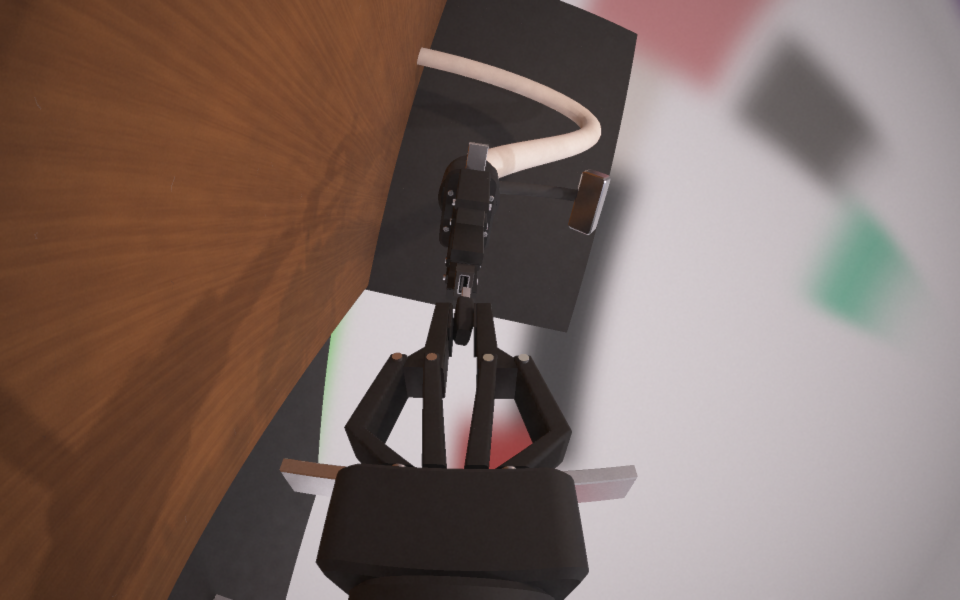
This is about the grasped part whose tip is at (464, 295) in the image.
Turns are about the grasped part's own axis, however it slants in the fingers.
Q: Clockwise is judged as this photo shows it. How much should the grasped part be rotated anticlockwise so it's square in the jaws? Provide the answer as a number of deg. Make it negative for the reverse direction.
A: +12
